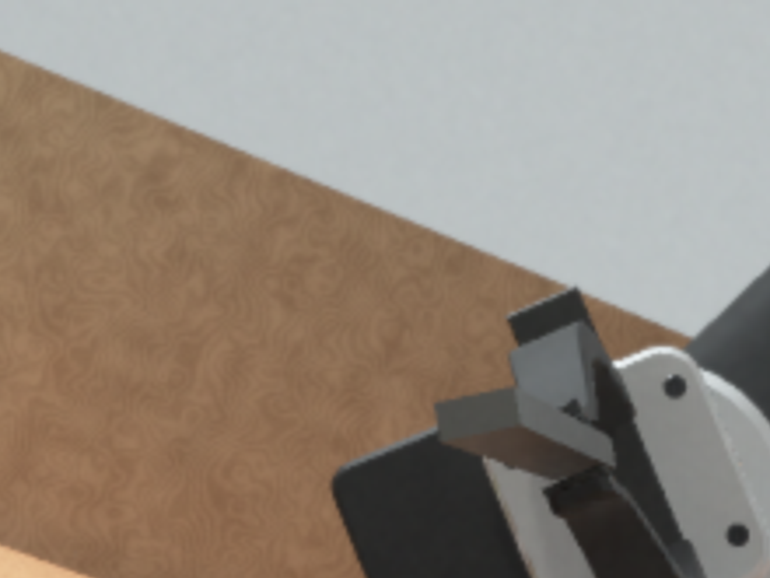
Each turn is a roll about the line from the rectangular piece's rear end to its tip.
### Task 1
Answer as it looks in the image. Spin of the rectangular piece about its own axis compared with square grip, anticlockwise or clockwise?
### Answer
clockwise
